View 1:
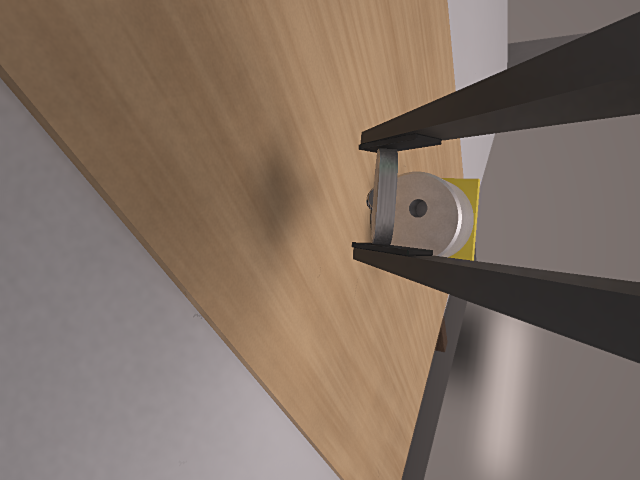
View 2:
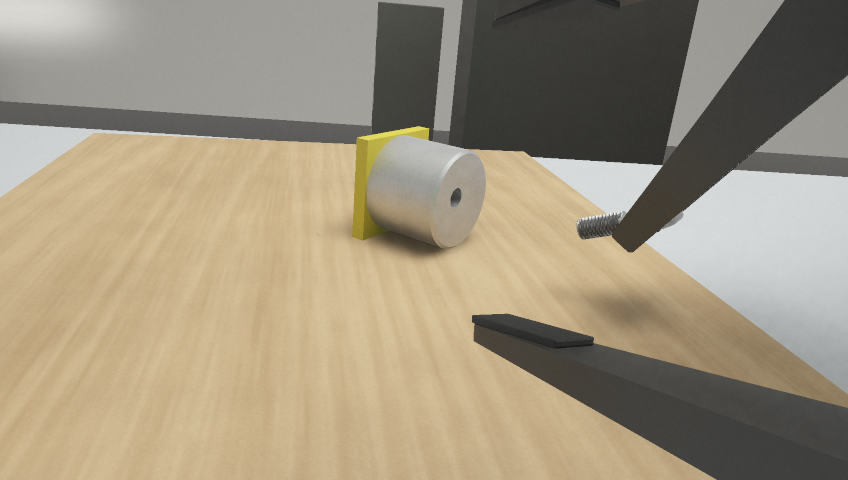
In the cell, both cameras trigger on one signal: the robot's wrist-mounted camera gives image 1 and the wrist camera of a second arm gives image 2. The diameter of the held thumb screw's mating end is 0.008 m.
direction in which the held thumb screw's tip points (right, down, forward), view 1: [0.08, -0.06, 0.99]
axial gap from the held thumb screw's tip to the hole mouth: 53.0 mm
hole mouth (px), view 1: (418, 208)
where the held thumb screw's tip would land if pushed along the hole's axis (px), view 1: (421, 208)
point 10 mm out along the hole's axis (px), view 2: (477, 204)
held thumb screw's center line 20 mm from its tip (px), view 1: (382, 197)
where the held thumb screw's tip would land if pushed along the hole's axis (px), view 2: (456, 194)
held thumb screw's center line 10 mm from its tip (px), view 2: (607, 224)

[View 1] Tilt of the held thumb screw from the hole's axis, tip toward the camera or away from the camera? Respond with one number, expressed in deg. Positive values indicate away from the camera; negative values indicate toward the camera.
24

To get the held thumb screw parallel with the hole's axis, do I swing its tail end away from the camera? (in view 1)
yes
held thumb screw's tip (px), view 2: (580, 229)

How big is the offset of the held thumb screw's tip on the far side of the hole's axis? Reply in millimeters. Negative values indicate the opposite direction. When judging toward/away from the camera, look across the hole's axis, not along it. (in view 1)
-1.4

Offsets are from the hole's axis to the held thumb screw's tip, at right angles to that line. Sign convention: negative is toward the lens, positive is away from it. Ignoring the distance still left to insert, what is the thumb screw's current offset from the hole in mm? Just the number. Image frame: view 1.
-1.4
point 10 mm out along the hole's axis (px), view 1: (411, 207)
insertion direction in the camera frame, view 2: [-0.81, -0.27, 0.52]
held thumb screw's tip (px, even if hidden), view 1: (378, 200)
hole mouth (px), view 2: (456, 198)

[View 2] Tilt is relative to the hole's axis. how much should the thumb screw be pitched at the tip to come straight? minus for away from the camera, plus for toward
+8°

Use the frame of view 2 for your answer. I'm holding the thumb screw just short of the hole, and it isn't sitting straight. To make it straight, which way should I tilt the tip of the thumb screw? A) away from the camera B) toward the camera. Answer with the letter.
B
